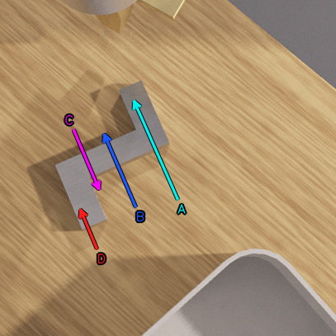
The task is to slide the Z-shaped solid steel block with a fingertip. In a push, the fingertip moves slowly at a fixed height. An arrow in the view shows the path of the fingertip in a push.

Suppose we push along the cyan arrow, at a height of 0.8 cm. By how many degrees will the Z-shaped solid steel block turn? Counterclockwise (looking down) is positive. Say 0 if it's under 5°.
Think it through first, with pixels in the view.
The push goes from (177, 198) to (134, 101).
In the view, it goes mostly up.
The center of mass is at (113, 155).
The push's line passes right of the center of mass.
Pushing up, right of the center of mass, turns it counterclockwise.
Answer: 42
